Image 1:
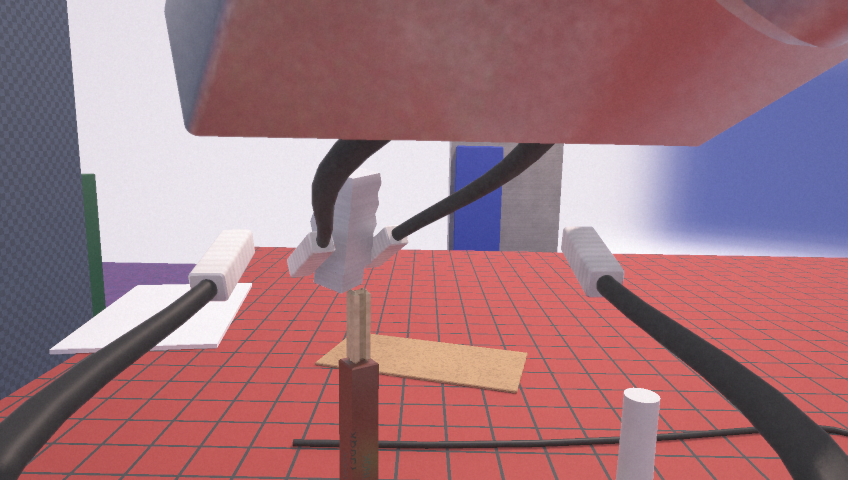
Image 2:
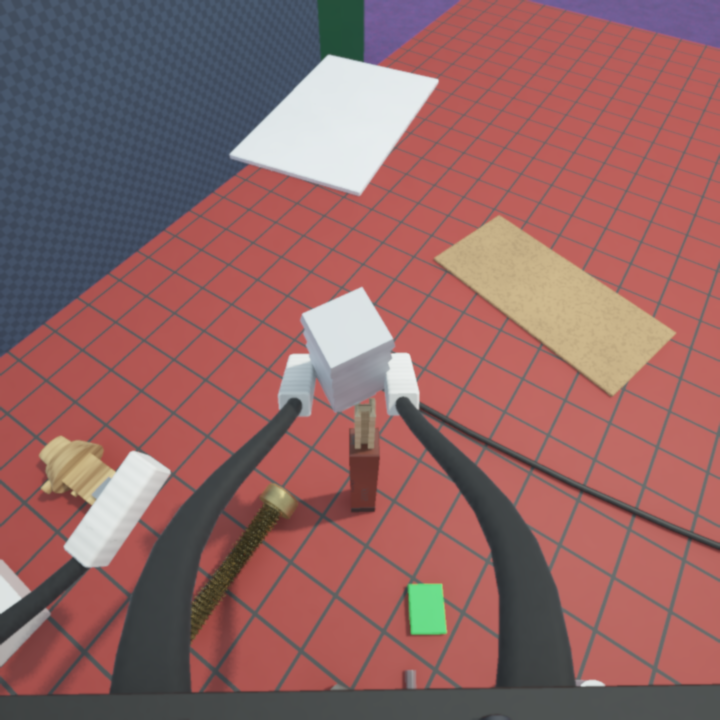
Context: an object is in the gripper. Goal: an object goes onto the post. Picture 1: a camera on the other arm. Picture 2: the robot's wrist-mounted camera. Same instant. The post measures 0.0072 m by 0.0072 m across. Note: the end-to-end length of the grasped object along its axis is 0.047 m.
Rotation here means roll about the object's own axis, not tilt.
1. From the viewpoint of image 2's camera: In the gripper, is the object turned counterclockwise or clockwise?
Counterclockwise

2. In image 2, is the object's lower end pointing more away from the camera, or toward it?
Away

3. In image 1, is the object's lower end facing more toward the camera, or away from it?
Away

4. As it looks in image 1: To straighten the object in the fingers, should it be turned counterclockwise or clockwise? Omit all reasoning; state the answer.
Clockwise

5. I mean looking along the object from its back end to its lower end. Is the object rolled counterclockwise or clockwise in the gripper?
Counterclockwise
